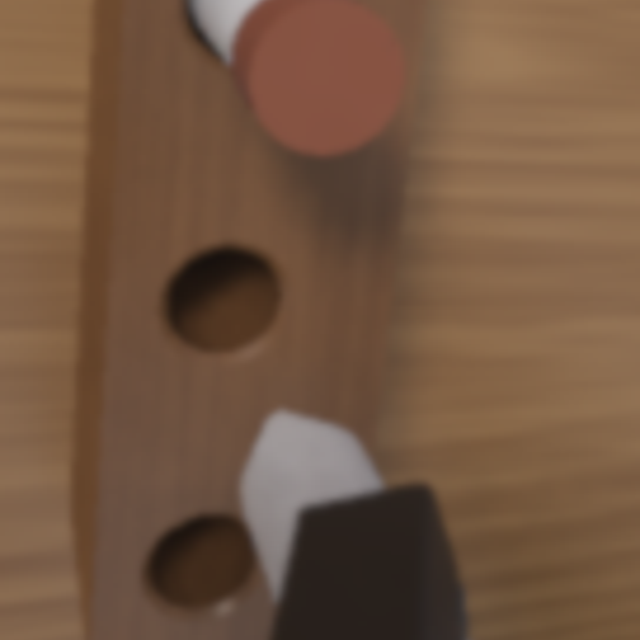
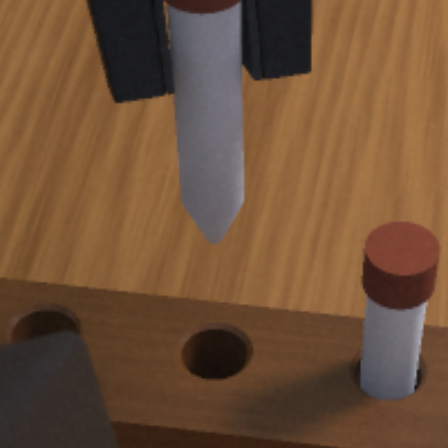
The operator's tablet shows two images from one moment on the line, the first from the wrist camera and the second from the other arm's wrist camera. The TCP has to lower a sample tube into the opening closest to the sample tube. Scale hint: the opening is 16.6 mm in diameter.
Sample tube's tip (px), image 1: (280, 425)
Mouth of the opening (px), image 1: (226, 304)
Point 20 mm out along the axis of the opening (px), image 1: (254, 366)
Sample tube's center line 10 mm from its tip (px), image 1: (300, 470)
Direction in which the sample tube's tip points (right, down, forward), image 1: [-0.35, -0.28, 0.89]
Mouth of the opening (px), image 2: (214, 350)
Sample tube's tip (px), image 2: (214, 238)
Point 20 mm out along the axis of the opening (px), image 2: (211, 294)
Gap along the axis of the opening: 38 mm
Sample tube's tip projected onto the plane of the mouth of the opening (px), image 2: (219, 349)
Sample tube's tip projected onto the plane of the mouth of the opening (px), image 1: (222, 297)

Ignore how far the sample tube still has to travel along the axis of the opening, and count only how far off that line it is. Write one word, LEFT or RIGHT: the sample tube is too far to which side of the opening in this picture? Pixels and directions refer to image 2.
RIGHT

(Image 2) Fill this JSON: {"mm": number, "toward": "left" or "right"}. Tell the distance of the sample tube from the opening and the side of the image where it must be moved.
{"mm": 1, "toward": "left"}
